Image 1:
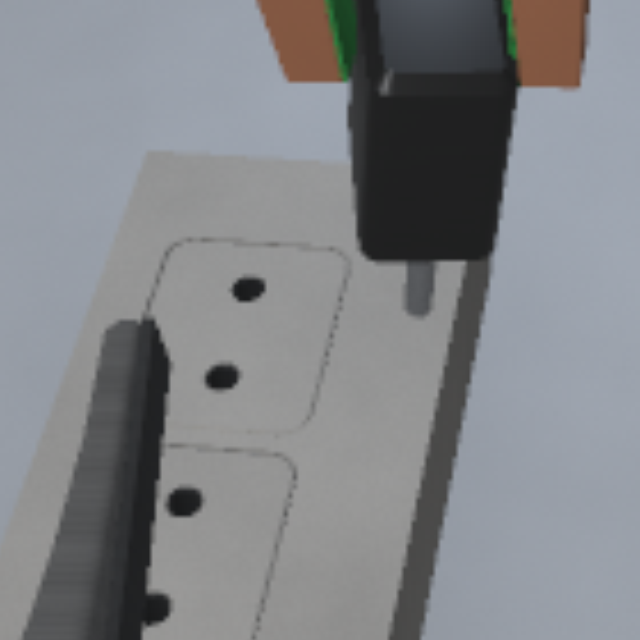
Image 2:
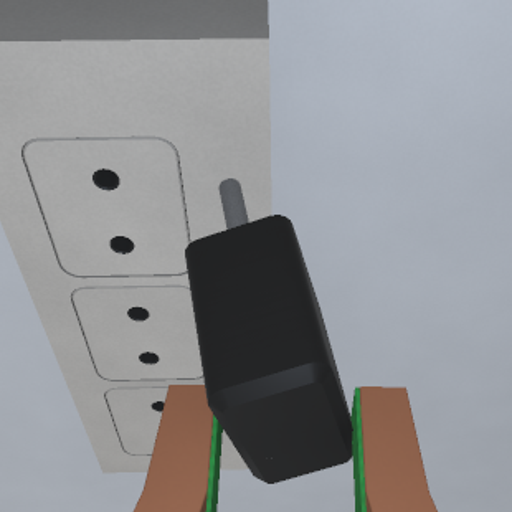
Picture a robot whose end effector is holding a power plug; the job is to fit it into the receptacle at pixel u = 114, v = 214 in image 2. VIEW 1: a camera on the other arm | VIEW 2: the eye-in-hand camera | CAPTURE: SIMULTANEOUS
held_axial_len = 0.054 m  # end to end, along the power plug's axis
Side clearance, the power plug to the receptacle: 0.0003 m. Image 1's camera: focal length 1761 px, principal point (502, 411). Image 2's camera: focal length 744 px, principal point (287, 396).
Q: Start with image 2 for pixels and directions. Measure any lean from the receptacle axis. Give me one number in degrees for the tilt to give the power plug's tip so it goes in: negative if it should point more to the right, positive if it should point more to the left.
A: -9°
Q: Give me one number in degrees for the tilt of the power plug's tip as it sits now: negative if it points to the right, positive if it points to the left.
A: +9°
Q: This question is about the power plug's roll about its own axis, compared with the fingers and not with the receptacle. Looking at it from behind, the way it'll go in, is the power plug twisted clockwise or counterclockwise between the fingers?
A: counterclockwise
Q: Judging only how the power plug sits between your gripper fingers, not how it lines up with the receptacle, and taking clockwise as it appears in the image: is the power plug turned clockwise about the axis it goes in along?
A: No
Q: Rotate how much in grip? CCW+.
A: -14°
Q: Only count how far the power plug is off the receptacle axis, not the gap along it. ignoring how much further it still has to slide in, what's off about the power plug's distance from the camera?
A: it's too close
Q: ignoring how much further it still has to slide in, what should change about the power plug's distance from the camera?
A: make it farther
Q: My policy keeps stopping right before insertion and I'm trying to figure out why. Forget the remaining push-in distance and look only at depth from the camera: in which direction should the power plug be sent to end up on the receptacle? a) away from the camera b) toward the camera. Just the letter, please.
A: a
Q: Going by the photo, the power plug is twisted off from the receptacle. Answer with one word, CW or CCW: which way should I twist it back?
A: CW
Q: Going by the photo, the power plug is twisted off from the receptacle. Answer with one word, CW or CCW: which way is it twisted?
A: CCW
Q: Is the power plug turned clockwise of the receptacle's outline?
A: No.
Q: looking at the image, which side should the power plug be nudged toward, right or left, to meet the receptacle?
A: left
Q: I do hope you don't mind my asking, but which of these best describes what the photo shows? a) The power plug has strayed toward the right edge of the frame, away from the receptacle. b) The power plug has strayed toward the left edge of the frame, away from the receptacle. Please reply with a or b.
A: a
